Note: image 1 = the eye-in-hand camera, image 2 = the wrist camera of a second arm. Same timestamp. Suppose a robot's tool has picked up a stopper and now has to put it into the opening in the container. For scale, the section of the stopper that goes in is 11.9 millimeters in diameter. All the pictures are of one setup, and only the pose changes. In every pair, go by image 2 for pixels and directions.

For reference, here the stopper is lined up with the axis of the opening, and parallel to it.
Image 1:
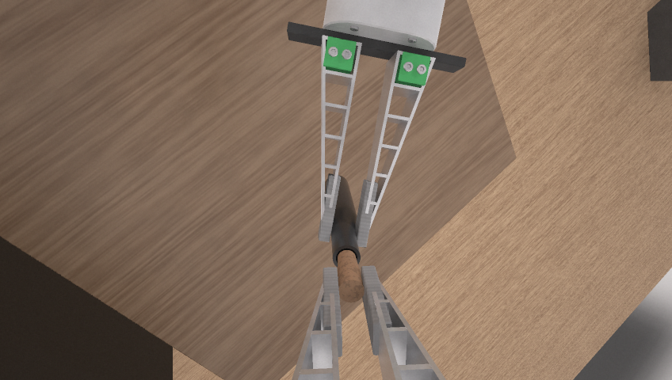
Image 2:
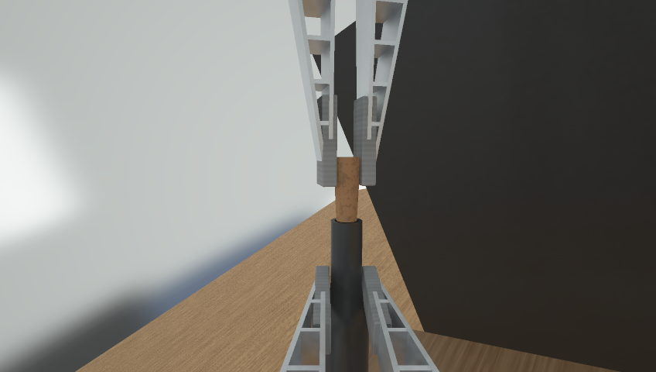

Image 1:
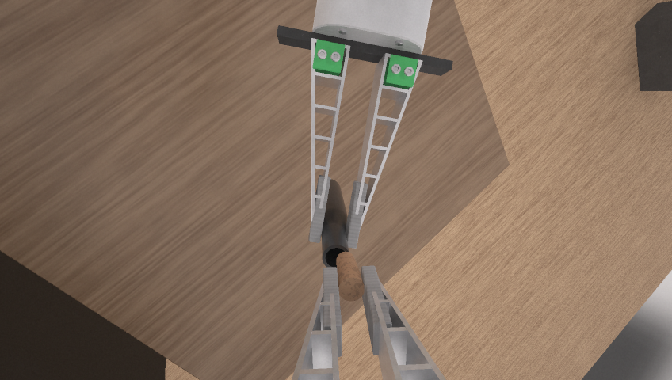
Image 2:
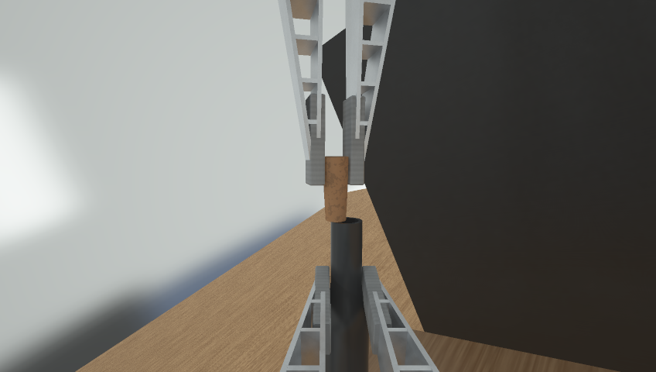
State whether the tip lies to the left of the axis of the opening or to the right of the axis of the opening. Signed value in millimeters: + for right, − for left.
-5.4
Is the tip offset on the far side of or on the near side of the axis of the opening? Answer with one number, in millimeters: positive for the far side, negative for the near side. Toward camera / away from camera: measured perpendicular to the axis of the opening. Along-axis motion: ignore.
0.1
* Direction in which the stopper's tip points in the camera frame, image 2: [0.01, 0.99, 0.14]

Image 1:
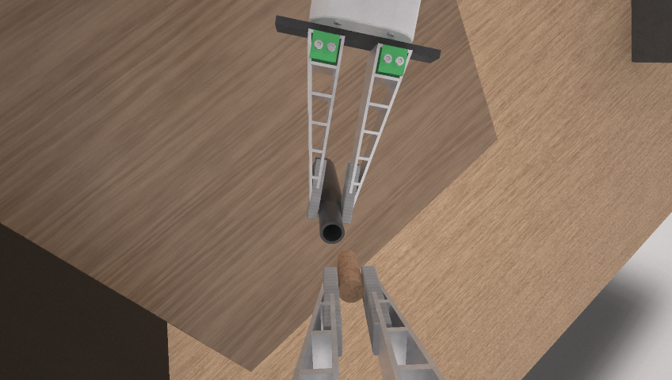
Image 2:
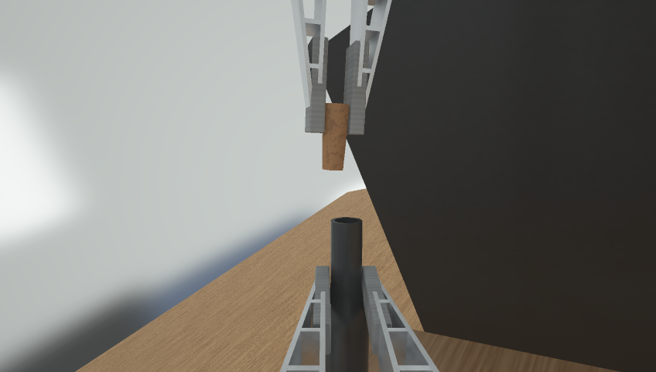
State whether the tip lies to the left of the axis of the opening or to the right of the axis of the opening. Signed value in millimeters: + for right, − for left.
-7.0
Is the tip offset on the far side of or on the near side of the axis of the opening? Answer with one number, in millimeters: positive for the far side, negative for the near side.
0.8
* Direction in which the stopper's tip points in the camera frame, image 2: [-0.05, 0.99, 0.14]
